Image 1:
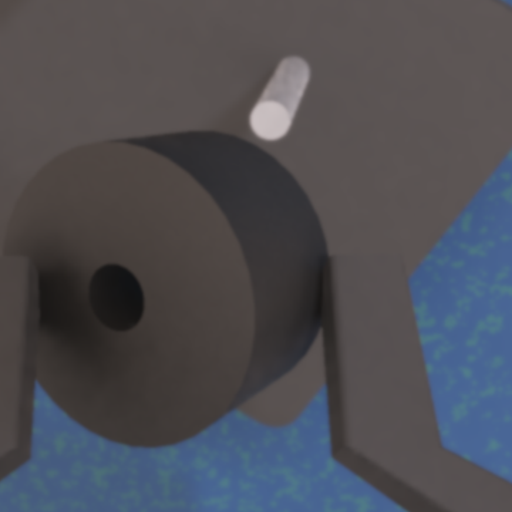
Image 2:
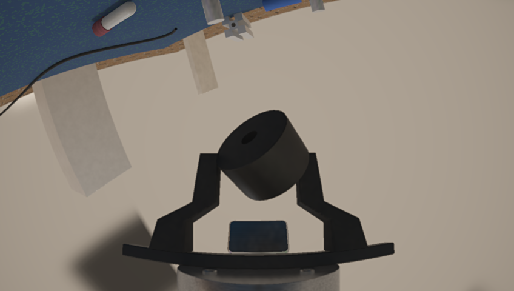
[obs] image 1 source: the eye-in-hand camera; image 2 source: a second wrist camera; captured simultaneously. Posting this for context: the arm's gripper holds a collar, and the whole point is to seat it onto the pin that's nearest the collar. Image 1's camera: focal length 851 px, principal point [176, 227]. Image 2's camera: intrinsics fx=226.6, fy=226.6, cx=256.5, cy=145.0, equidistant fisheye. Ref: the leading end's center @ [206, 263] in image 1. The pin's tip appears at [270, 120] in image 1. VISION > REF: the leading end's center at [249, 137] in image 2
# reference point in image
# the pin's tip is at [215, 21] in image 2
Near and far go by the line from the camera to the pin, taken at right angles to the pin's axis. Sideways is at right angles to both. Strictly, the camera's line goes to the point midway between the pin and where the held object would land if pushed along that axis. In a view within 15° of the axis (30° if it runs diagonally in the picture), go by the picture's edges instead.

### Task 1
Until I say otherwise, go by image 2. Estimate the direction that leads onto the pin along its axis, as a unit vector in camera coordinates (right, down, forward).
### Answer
[-0.24, -0.91, -0.35]
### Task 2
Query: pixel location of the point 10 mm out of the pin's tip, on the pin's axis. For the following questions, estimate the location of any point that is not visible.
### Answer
[221, 43]
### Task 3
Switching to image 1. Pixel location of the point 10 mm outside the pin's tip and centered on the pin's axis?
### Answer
[262, 136]
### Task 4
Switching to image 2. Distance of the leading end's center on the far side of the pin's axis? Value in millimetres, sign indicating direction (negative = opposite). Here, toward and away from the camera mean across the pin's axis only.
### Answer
-5.7
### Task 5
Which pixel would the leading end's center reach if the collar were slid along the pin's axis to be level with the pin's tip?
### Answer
[217, 18]
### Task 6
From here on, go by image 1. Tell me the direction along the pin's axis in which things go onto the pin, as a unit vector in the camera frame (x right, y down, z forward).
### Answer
[0.23, -0.39, 0.89]
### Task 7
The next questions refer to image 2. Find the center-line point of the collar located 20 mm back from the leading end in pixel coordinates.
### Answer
[272, 167]
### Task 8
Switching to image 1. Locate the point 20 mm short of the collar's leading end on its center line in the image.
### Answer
[121, 295]
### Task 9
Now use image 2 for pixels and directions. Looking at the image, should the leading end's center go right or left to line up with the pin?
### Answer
Left
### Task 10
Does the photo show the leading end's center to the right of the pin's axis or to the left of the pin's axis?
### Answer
Right
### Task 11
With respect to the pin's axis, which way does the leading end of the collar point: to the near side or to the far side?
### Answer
Near side
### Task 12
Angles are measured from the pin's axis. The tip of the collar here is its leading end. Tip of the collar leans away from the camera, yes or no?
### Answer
No
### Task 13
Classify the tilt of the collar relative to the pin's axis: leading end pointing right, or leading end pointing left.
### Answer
Left
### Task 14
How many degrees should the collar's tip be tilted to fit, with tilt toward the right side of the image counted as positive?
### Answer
21°
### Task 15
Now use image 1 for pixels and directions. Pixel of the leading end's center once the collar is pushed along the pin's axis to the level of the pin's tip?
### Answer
[261, 147]
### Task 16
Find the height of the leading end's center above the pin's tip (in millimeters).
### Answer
52.2 mm
